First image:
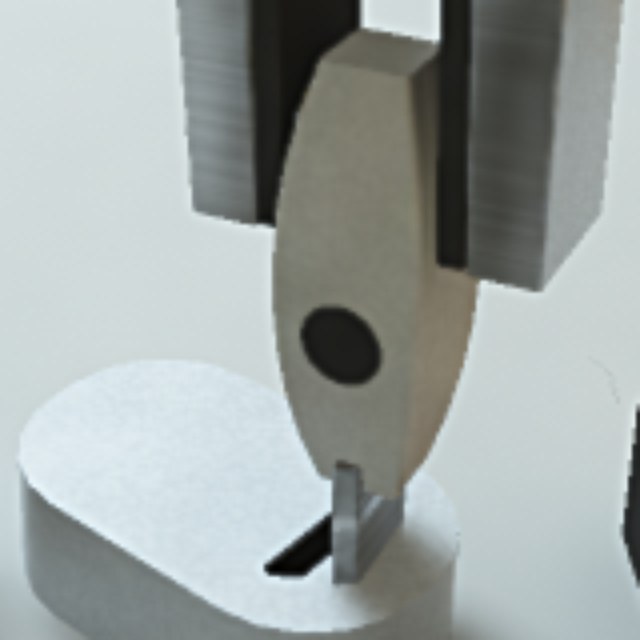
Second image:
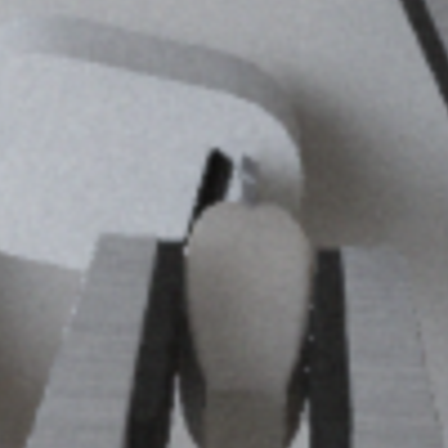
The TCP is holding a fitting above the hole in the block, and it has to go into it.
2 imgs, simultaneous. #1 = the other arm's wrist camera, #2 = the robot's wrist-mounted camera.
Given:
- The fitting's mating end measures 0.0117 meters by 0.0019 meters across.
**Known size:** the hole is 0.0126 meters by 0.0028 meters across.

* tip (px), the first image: [371, 548]
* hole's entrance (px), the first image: [324, 538]
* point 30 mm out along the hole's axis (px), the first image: [337, 237]
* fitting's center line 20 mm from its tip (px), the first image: [376, 348]
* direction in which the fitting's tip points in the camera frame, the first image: [0.00, 0.92, 0.38]
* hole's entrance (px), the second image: [210, 200]
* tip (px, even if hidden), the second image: [246, 198]
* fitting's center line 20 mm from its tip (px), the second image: [245, 282]
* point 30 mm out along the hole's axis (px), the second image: [212, 337]
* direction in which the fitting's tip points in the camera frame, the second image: [-0.01, -0.28, 0.96]
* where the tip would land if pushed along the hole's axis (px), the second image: [246, 197]
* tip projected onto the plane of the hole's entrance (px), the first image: [371, 550]
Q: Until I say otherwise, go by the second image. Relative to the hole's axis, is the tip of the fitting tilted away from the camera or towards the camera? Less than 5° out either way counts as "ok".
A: ok
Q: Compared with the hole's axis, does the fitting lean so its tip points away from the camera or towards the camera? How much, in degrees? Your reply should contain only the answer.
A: away, 1°
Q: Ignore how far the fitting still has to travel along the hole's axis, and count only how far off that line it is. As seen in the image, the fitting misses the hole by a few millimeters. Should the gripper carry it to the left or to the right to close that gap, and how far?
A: To the left, 4 mm
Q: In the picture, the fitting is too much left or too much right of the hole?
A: Too much right
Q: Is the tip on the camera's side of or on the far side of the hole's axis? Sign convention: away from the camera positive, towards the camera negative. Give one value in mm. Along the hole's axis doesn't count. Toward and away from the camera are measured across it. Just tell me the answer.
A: 0
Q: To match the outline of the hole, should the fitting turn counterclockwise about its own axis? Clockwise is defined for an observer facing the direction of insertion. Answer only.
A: no
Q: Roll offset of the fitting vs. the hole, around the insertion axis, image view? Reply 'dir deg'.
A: ccw 12
